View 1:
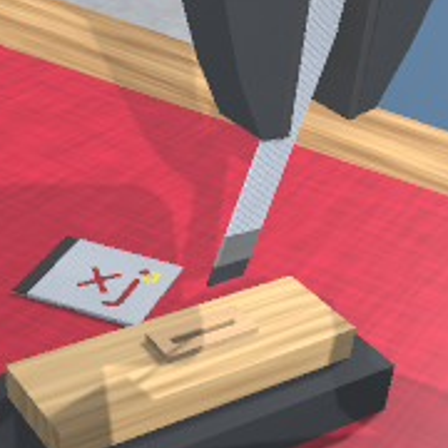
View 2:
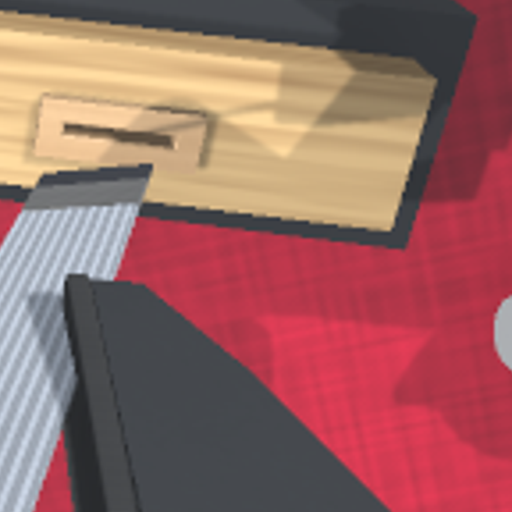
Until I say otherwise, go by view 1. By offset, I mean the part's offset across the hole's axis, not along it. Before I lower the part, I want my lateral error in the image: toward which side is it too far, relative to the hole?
The right.

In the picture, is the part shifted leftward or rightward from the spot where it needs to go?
It's shifted rightward.

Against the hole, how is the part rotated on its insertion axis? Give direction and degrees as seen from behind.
Anticlockwise 22°

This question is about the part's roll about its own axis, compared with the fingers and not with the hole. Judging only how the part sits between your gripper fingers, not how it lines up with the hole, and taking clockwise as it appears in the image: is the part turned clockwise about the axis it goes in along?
No

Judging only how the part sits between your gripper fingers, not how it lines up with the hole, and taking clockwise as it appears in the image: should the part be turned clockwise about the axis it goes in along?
Yes

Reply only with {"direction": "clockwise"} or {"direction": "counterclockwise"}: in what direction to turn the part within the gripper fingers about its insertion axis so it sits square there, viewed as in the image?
{"direction": "clockwise"}

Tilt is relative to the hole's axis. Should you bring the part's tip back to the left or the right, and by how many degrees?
The right, 14°

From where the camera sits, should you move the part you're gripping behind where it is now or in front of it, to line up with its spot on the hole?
In front

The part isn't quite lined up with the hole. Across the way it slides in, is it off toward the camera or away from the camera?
away

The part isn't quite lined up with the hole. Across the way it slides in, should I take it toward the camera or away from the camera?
toward

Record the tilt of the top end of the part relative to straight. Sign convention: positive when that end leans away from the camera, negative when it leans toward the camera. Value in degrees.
11°

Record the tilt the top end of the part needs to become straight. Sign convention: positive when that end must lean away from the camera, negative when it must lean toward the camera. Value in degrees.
-11°
